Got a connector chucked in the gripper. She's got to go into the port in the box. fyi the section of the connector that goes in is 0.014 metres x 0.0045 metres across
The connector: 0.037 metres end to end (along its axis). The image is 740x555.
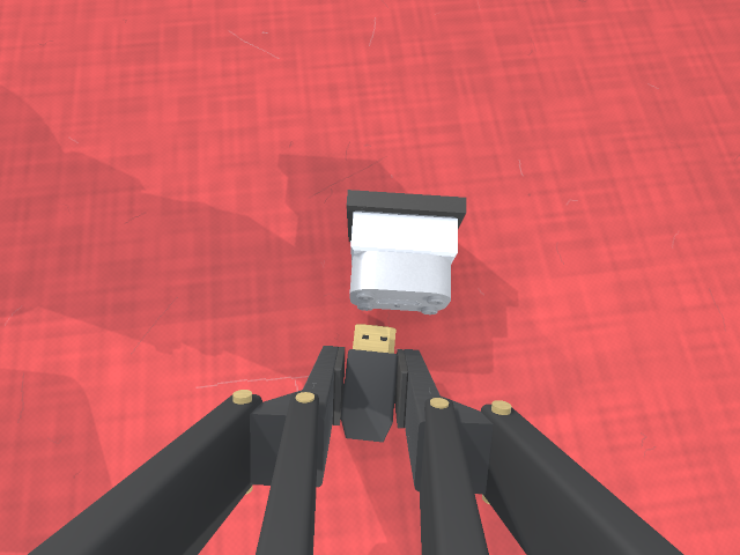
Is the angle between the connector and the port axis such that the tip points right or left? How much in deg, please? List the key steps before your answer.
Tip at (375, 326)
30 mm back along its center line: (366, 418)
If it were straight, that would be at (370, 418)
The difference has a component of 3.9 px left
At about 3.1 px/mm, that's 3.9 / 3.1 = 1.3 mm
Its tail end leans asin(1.3 / 30) = 2° that way, so its tip points right
Answer: 2 deg right
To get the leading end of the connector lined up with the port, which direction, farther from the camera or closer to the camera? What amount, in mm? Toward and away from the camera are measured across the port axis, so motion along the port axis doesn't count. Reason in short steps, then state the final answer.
Tip at (375, 326), port at (398, 302)
Gap along the axis ≈ 9.2 mm
Pushed straight in, it lands at (377, 300)
Its miss has a component of 0.2 px closer to the camera
Scale that way ≈ 0.75 px/mm
Offset = 0.2 / 0.75 = 0.3 mm
Answer: 0.3 mm farther
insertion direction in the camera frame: [0.06, -0.95, 0.31]
